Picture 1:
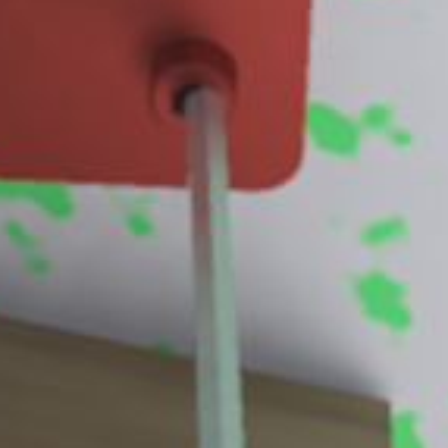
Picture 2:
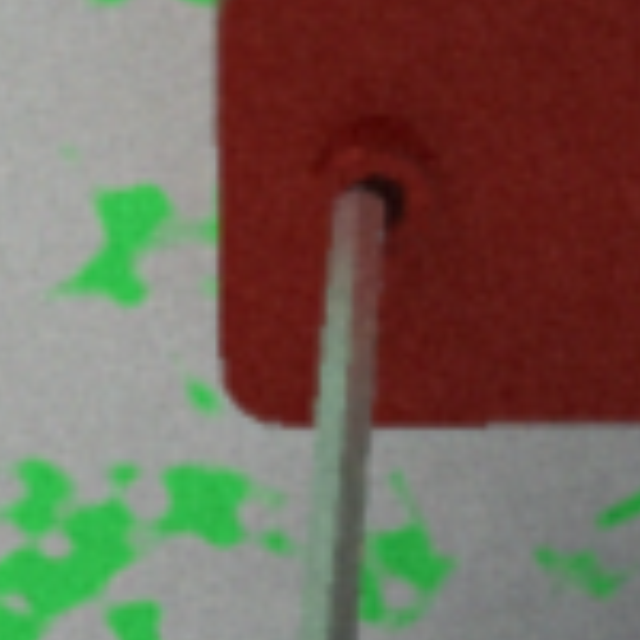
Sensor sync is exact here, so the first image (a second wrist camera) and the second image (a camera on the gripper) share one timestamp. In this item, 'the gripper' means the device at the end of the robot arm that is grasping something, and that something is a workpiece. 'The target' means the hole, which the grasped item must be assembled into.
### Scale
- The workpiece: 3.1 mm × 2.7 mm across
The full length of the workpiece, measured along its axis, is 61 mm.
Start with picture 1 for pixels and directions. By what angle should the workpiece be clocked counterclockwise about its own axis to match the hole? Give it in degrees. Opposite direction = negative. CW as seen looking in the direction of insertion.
0
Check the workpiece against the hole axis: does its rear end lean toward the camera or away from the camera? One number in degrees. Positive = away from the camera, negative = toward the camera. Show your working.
Tip at (204, 102)
30 mm back along its center line: (217, 362)
If it were straight, that would be at (186, 380)
The difference has a component of 19.5 px toward the camera
At about 10.95 px/mm, that's 19.5 / 10.95 = 1.8 mm
Its rear end leans asin(1.8 / 30) = 3° that way, so its tip points away from the camera
So: -3
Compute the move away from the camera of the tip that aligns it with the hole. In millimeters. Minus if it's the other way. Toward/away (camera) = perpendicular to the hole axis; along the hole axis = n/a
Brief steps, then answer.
Picture 1: tip at (204, 102), hole at (192, 102)
Picture 2: tip at (359, 210), hole at (376, 204)
Let g be the gap along the axis, d the offset away from picture 1's camera, and s the offset to the right in picture 1
s ≈ 1.0 mm
In picture 1 it looks -0.1 mm out along the axis: 0.62 g + 0.78 d = -0.1
In picture 2 it looks 0.3 mm out along the axis: 0.46 g - 0.88 d - 0.11 s = 0.3
Solving: g = 0.3 mm, d = -0.3 mm
So: 0.3
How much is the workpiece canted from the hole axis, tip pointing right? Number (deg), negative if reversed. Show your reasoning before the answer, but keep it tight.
Tip at (204, 102)
30 mm back along its center line: (217, 362)
If it were straight, that would be at (186, 380)
The difference has a component of 29.1 px right
At about 14.95 px/mm, that's 29.1 / 14.95 = 1.9 mm
Its rear end leans asin(1.9 / 30) = 4° that way, so its tip points left
So: -4
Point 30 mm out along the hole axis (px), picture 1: (172, 380)
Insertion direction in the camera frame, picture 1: [0.06, -0.53, 0.85]
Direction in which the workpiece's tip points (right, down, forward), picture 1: [-0.01, -0.48, 0.88]
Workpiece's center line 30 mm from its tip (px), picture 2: (335, 543)
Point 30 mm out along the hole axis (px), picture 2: (398, 506)
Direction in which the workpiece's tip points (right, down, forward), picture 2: [0.07, -0.71, 0.70]
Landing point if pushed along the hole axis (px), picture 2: (359, 208)
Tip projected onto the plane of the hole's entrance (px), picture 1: (204, 100)
